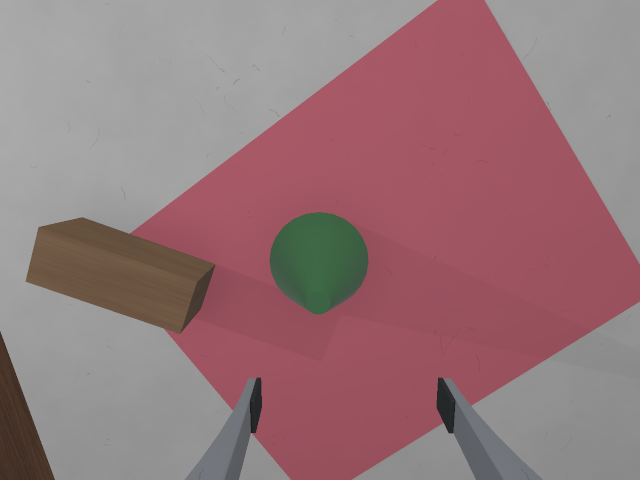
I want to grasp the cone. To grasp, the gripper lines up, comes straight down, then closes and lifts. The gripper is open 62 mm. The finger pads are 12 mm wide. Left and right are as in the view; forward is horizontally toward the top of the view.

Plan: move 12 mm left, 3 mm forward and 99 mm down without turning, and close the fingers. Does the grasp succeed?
Yes
